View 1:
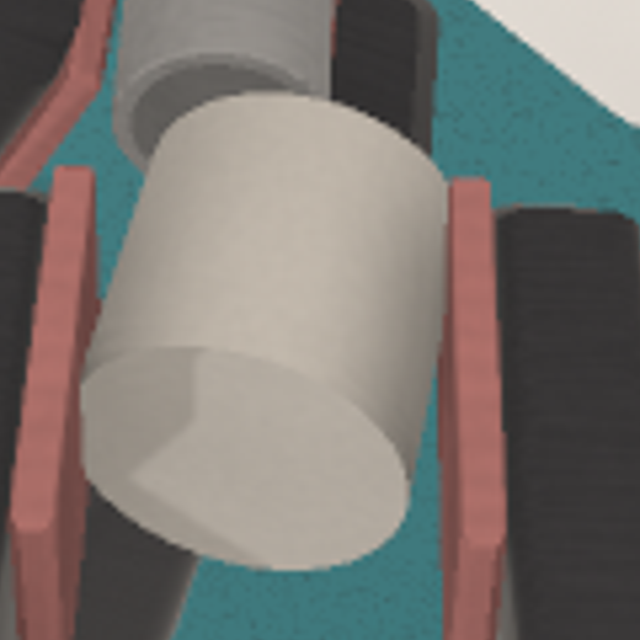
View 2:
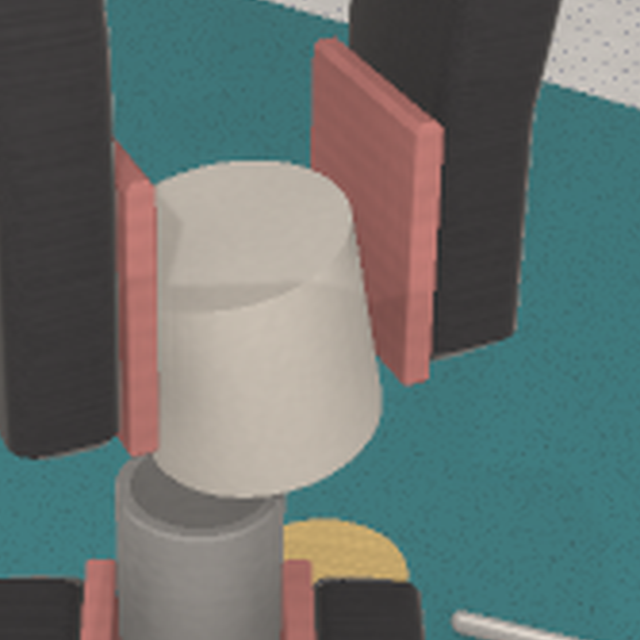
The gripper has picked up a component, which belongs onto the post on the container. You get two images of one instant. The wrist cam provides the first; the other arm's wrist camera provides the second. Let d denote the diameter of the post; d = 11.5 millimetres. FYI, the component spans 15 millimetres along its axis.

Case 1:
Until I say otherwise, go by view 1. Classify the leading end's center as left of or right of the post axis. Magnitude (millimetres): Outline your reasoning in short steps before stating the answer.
Leading end at (306, 200), post at (220, 127)
Gap along the axis ≈ 4.4 mm
Pushed straight on, it lands at (307, 133)
Its miss has a component of 87.6 px right
Scale that way ≈ 19.14 px/mm
Offset = 87.6 / 19.14 = 4.6 mm
=> right, 4.6 mm
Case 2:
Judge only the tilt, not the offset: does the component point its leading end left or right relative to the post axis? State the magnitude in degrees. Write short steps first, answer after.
Leading end at (306, 200)
10 mm back along its center line: (261, 366)
If it were straight, that would be at (301, 369)
The difference has a component of 40.1 px left
At about 21.04 px/mm, that's 40.1 / 21.04 = 1.9 mm
Its rear end leans asin(1.9 / 10) = 11° that way, so its leading end points right
=> right, 11°
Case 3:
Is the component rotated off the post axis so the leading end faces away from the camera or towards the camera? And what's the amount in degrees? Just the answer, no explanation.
towards, 1°
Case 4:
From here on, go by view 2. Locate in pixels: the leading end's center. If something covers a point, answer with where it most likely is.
(263, 414)
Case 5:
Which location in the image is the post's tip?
(199, 483)
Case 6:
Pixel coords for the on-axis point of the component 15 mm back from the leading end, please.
(226, 234)
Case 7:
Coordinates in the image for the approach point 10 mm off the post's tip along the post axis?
(199, 358)
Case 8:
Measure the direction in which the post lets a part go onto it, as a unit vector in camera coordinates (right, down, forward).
[0.00, 0.92, 0.40]
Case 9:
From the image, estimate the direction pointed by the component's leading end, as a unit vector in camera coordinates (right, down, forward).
[0.17, 0.87, 0.47]
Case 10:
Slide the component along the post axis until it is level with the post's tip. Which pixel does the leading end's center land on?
(262, 468)
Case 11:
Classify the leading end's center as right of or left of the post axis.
right
